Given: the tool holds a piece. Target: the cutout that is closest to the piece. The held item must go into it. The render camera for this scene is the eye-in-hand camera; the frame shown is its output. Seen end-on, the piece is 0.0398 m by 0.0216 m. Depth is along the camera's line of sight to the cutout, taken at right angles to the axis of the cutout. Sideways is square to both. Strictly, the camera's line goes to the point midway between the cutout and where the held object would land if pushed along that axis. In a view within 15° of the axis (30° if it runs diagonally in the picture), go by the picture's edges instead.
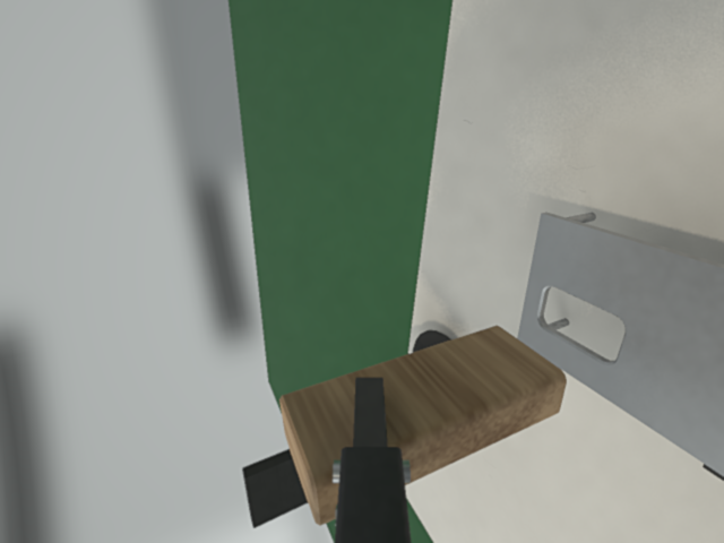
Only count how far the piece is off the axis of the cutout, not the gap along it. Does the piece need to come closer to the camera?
No.
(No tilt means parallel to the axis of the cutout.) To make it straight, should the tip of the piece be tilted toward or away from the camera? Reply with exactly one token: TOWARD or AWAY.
AWAY
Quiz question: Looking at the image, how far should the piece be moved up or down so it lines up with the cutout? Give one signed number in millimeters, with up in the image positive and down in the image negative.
+9 mm
